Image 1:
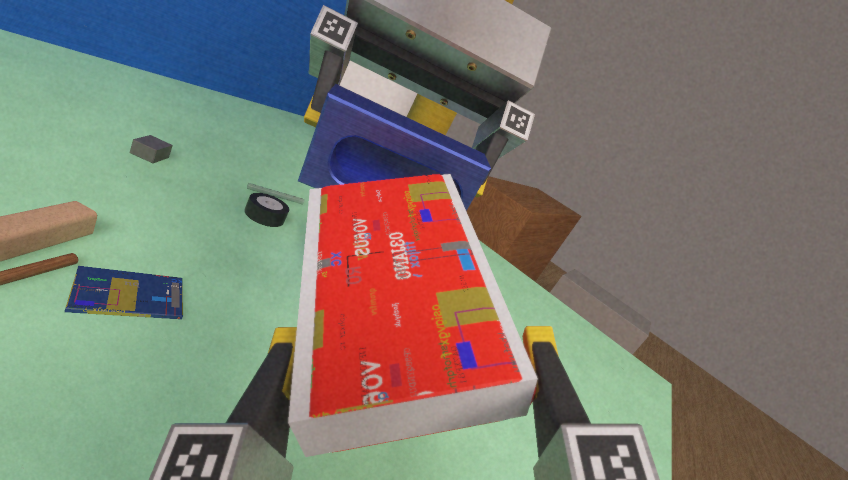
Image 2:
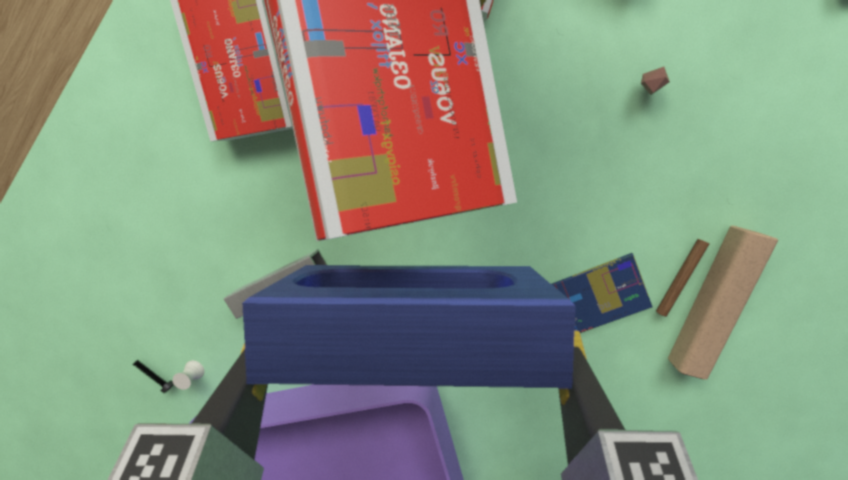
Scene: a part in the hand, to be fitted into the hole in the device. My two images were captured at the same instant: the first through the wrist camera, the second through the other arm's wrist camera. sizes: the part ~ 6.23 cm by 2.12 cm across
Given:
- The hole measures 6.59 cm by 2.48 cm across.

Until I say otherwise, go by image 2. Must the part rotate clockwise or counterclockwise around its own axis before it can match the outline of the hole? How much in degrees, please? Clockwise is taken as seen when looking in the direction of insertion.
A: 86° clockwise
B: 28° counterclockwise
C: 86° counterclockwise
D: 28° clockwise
D

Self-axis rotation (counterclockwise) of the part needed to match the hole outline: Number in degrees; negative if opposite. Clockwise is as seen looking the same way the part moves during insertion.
-28

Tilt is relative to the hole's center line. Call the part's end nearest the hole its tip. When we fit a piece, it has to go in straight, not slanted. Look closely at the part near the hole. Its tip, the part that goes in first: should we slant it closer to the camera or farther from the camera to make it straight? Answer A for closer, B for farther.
B

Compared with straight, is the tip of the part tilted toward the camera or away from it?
The tip is tilted 5° toward the camera.

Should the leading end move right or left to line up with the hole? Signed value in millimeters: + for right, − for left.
-4.2

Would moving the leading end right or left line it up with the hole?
Left

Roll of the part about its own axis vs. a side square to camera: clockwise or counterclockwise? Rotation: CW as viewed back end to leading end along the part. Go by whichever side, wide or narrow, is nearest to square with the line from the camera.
Counterclockwise

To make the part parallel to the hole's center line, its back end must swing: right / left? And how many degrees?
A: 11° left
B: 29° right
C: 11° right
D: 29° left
C

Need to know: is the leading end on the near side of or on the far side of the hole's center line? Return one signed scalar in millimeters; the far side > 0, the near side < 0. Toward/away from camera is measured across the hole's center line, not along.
+3.4

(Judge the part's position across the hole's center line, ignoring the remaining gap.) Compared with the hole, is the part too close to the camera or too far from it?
Too far

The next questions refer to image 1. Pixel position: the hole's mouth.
x=397, y=181

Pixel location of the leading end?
x=384, y=199

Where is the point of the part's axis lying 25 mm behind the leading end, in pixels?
x=390, y=233

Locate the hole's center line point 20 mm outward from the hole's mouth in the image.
x=395, y=199

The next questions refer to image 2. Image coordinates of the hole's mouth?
x=405, y=277

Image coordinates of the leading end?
x=418, y=221

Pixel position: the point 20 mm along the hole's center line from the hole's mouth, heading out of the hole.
x=405, y=212

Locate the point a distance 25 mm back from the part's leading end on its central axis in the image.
x=403, y=142

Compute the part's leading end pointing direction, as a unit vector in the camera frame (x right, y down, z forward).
[0.19, 0.98, 0.04]

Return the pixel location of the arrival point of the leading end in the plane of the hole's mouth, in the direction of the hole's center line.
x=418, y=275

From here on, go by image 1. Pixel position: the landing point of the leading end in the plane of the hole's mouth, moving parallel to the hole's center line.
x=386, y=184
